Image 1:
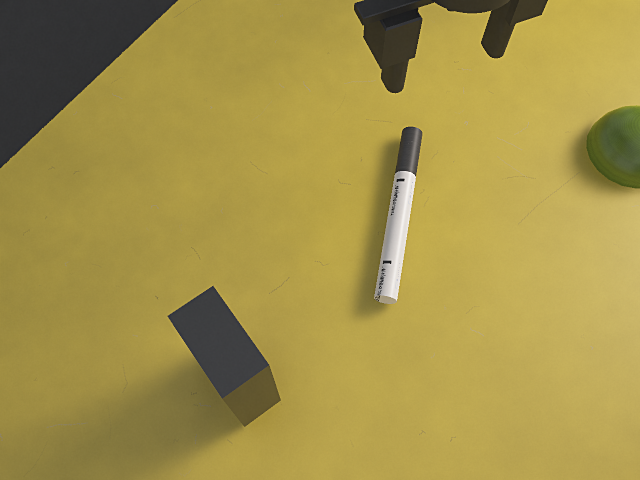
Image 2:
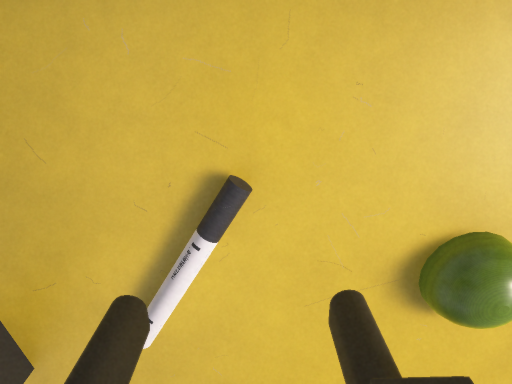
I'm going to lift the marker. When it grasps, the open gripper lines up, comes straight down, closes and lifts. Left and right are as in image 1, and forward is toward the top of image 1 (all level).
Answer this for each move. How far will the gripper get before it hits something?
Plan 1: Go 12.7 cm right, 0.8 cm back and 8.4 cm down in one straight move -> About 13.3 cm
